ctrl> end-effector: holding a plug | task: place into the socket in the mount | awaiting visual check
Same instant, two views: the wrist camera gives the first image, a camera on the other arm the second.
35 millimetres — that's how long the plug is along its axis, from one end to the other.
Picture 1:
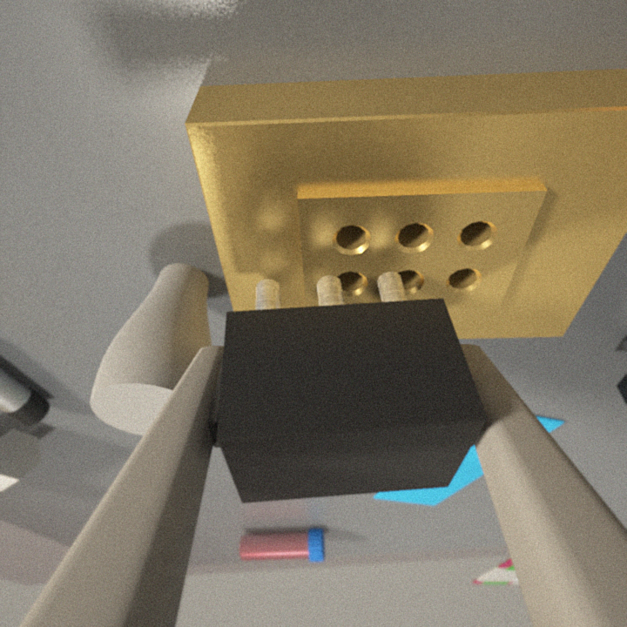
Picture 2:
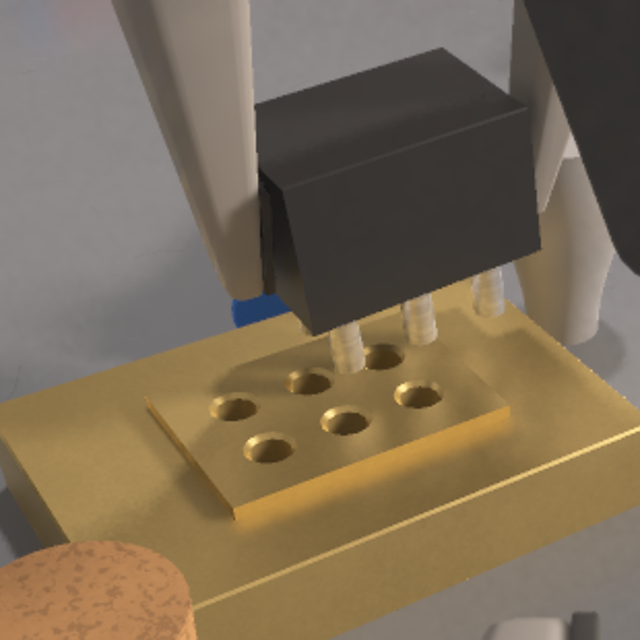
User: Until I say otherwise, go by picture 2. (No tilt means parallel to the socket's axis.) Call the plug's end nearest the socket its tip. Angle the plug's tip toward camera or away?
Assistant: toward
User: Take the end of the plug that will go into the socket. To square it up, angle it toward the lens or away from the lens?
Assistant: Toward the lens
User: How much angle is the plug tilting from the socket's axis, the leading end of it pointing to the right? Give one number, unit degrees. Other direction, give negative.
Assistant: 4
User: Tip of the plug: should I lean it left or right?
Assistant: Left.
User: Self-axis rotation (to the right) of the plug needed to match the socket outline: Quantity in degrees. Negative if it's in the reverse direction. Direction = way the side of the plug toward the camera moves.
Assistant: 1
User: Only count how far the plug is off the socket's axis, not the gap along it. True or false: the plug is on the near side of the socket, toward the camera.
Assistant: False
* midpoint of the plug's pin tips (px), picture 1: (328, 304)
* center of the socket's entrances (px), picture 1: (410, 261)
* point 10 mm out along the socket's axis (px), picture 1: (417, 297)
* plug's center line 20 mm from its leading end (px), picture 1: (339, 387)
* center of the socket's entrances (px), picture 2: (327, 400)
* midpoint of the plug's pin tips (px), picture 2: (403, 318)
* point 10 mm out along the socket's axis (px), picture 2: (320, 343)
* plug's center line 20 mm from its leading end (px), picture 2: (384, 204)
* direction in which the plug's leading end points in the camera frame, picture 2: [0.03, 0.75, 0.66]
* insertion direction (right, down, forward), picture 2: [-0.03, 0.78, 0.63]
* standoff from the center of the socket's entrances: 4.9 mm
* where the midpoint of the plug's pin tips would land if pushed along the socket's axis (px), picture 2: (405, 345)
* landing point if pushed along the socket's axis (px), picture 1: (328, 287)
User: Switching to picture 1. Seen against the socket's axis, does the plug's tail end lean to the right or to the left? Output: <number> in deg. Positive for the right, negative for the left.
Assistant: 4
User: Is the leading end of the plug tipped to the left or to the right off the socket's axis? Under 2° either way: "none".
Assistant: left
